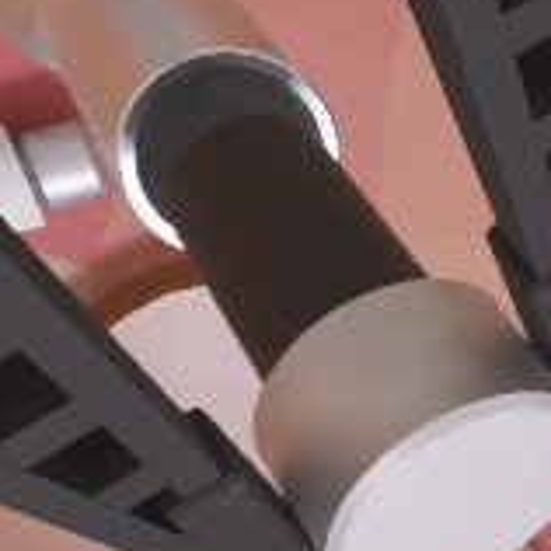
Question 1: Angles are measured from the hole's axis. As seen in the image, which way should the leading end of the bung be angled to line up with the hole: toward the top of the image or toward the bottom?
bottom
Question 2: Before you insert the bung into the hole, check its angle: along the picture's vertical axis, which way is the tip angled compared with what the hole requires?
Up
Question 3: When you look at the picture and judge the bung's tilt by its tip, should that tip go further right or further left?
The tip should go further right.
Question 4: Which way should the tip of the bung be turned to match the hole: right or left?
Right
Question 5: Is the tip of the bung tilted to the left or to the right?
The tip is tilted to the left.
